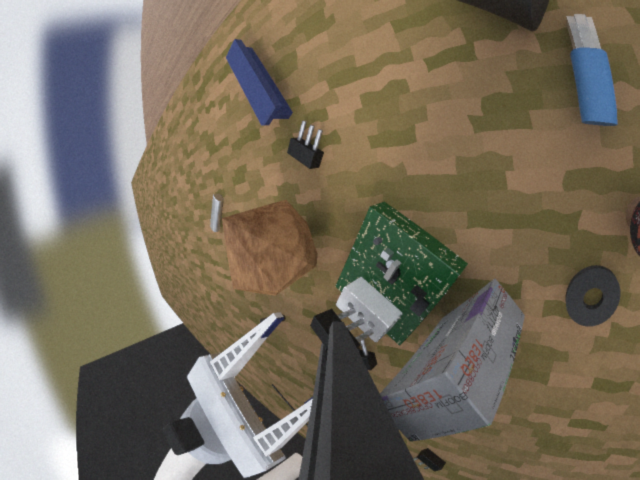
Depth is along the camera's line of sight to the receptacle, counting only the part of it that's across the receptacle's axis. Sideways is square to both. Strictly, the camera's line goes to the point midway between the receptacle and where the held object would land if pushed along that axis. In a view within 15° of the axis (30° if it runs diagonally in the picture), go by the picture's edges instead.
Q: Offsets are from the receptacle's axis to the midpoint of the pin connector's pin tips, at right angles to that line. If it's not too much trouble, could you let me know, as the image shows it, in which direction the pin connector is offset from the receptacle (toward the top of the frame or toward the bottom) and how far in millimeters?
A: Toward the bottom of the frame, 3.2 mm
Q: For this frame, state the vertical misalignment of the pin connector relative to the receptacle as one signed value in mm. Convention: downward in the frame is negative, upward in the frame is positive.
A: -3.2 mm
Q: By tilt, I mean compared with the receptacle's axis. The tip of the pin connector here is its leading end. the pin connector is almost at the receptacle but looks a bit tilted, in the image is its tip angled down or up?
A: its tip is angled down.
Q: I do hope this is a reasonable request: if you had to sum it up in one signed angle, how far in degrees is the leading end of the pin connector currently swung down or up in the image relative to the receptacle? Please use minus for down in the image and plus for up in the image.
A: -9°
